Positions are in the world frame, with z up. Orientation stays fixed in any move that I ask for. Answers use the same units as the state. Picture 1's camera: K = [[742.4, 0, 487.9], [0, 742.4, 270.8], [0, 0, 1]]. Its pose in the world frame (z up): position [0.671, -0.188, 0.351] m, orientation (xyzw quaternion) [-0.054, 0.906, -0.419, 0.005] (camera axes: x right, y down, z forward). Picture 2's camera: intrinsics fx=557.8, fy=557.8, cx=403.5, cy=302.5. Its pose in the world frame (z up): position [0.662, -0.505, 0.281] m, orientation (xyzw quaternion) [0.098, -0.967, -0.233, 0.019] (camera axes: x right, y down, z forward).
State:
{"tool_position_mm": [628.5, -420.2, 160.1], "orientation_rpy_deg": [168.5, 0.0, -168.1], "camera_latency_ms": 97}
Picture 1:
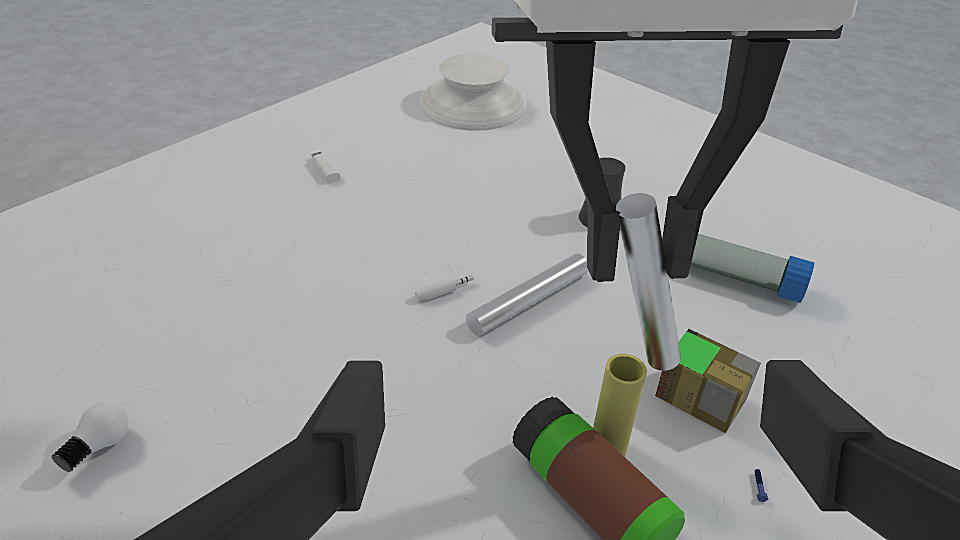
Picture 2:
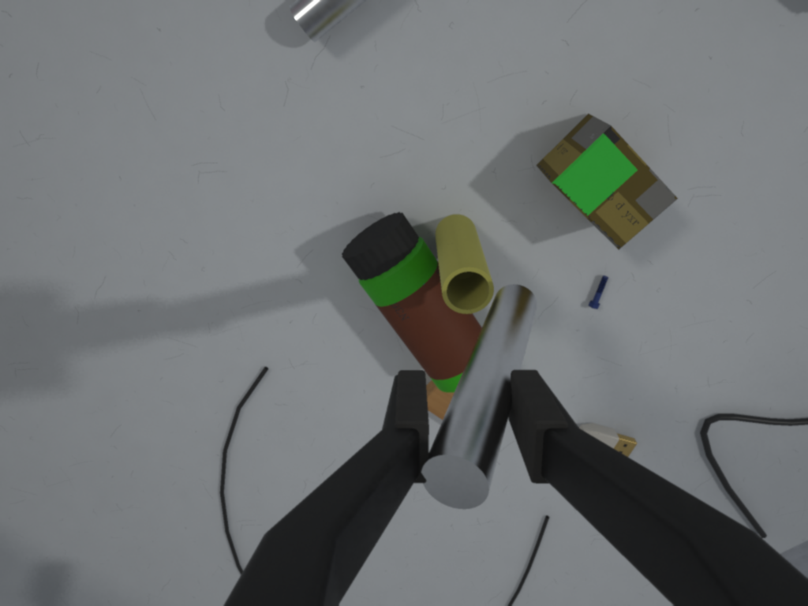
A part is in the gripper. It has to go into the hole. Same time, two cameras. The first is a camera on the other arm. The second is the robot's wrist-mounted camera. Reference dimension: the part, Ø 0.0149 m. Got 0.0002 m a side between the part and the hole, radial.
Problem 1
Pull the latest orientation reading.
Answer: [168.5, 0.0, -168.1]

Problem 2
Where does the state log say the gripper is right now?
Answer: [628.5, -420.2, 160.1]

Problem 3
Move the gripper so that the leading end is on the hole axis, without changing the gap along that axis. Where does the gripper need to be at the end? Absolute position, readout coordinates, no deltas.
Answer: [644.3, -418.2, 160.1]
